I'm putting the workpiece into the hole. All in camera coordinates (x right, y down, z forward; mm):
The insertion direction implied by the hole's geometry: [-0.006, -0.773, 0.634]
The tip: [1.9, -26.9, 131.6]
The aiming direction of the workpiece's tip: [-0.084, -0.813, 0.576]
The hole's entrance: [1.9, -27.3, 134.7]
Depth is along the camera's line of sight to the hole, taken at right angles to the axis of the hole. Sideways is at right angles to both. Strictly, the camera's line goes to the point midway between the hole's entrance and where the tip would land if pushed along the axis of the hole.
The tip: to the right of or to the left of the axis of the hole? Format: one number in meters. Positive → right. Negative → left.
0.000
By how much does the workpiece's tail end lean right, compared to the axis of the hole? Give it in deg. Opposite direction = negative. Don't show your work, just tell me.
+4
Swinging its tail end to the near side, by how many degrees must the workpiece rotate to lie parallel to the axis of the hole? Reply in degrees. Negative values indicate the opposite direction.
+4
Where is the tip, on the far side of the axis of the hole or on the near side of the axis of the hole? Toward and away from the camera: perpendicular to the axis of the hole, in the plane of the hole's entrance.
near side
